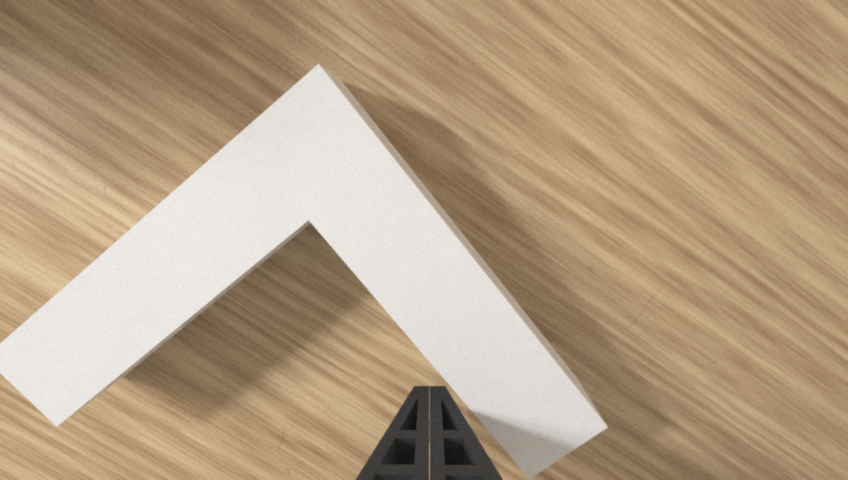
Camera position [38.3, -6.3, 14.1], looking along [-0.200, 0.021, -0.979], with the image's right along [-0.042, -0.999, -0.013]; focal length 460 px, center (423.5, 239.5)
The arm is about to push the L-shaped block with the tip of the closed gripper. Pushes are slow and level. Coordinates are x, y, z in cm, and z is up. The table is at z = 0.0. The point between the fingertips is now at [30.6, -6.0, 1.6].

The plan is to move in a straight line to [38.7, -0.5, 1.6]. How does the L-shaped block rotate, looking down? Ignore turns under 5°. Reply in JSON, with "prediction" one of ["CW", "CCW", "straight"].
{"prediction": "straight"}

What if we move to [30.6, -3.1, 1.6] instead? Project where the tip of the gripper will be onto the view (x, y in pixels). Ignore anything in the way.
[333, 411]
